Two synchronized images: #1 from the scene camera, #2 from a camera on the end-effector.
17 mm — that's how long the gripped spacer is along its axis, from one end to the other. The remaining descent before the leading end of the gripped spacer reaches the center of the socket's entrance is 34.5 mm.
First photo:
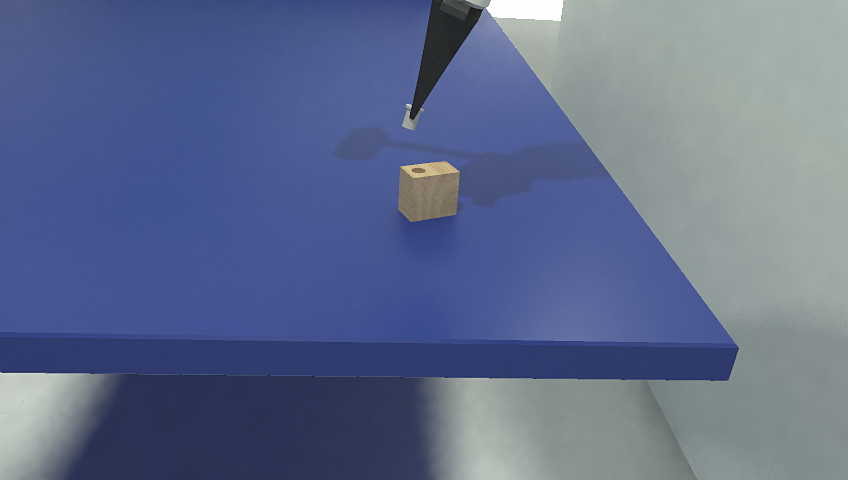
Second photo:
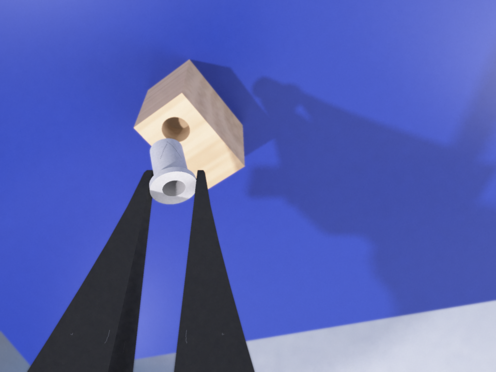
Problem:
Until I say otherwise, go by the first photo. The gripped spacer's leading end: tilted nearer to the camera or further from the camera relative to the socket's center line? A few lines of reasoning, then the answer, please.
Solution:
If it were straight, the gripped spacer would be seen about 71° from end-on
It's seen about 82° from end-on
Its rear end leans 82 - 71 = 11° further from the camera, so its leading end points nearer to the camera
Final answer: Nearer
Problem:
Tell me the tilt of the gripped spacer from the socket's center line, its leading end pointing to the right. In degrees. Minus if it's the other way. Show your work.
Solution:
Leading end at (408, 127)
10 mm back along its center line: (412, 115)
If it were straight, that would be at (408, 115)
The difference has a component of 3.3 px to the right
At about 1.27 px/mm, that's 3.3 / 1.27 = 2.6 mm
Its rear end leans asin(2.6 / 10) = 15° that way, so its leading end points to the left
Final answer: -15
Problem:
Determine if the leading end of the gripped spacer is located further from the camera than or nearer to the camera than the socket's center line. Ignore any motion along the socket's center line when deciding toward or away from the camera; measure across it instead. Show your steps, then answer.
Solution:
The first photo: leading end at (408, 127), socket at (418, 170)
The second photo: leading end at (166, 150), socket at (175, 129)
Let g be the gap along the axis, d the offset away from the first photo's camera, and s the offset to the right in the first photo
s ≈ -9.9 mm
In the first photo it looks 33.0 mm out along the axis: 0.93 g + 0.38 d = 33.0
In the second photo it looks -1.6 mm across the axis (right is positive): 0.91 d + 0.42 s = -1.6
Solving: g = 34.3 mm, d = 2.8 mm
Final answer: Further
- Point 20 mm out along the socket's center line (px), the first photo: (419, 147)
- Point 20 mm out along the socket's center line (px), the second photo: (170, 155)
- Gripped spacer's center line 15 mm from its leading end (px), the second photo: (172, 183)
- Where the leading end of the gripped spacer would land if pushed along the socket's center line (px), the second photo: (176, 106)
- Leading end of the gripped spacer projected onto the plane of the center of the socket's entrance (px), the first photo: (406, 168)
